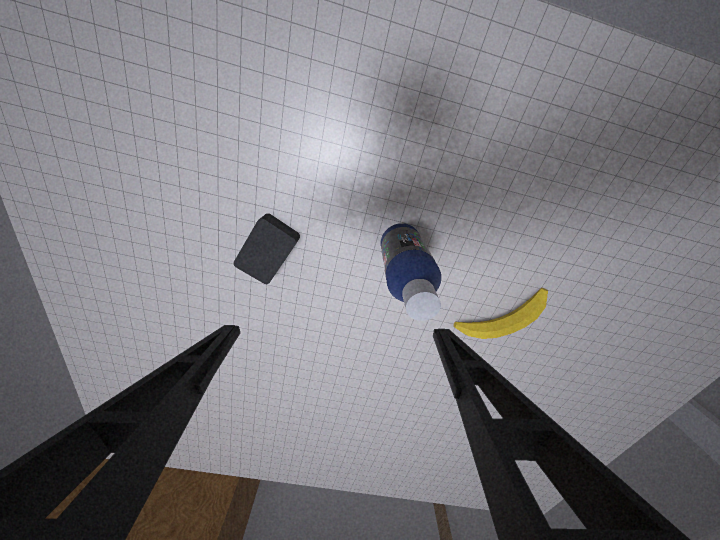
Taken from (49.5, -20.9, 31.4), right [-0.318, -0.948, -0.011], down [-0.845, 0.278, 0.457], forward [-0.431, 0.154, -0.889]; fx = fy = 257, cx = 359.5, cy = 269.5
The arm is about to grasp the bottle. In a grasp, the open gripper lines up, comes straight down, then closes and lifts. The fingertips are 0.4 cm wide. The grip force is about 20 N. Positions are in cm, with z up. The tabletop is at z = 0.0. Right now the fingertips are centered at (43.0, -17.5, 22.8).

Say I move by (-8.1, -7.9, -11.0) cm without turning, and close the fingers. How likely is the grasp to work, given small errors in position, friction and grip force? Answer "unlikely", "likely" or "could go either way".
unlikely

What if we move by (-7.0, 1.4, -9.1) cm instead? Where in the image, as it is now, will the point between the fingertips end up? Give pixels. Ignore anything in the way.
(359, 324)
